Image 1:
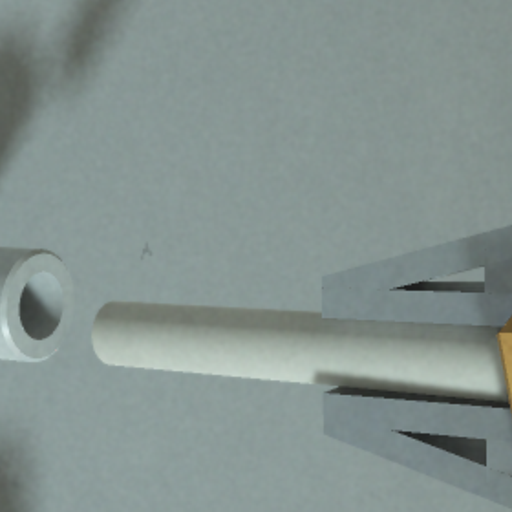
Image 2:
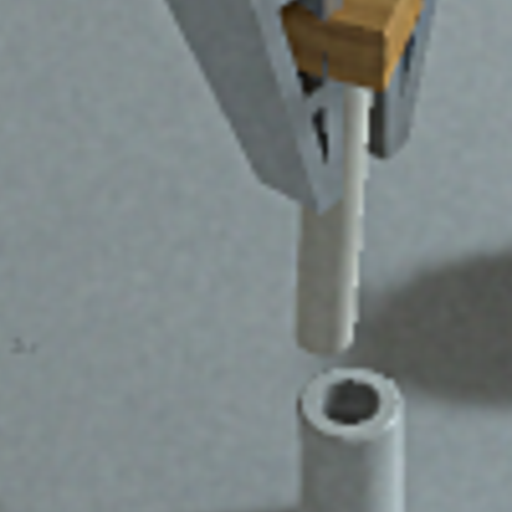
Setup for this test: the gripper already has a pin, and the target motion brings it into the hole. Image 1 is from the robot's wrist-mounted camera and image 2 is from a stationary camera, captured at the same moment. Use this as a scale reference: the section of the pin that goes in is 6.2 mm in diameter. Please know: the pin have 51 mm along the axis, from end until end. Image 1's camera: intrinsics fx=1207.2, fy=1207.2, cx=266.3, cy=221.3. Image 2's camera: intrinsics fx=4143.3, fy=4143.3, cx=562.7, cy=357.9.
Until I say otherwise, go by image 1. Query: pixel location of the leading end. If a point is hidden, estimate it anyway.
[113, 332]
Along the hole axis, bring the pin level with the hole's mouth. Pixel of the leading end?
[81, 329]
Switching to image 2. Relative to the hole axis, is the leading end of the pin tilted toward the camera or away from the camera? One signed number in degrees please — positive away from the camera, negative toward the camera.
5.2
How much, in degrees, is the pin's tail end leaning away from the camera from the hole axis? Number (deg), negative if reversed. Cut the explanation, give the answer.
-5.2
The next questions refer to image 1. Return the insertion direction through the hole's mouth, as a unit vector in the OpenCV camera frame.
[-0.87, -0.03, 0.49]
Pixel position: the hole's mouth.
[41, 305]
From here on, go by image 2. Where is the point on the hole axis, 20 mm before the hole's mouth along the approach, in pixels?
[348, 260]
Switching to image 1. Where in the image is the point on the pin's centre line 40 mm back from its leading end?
[495, 360]
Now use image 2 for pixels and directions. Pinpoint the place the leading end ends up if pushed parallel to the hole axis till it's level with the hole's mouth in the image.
[324, 360]
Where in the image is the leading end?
[323, 332]
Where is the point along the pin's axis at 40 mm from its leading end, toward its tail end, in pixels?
[340, 61]
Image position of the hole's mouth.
[349, 402]
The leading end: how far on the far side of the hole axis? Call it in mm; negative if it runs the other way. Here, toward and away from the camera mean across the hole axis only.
6.1
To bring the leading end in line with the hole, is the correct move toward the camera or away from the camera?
Toward
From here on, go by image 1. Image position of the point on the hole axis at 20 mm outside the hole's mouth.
[223, 321]
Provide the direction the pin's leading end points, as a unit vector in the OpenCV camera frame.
[-0.82, 0.00, 0.57]
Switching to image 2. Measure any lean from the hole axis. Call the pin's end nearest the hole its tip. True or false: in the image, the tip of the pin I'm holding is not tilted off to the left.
False
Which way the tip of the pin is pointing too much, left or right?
It points too much to the left.
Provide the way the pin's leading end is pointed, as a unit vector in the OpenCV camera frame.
[-0.08, 0.64, 0.76]
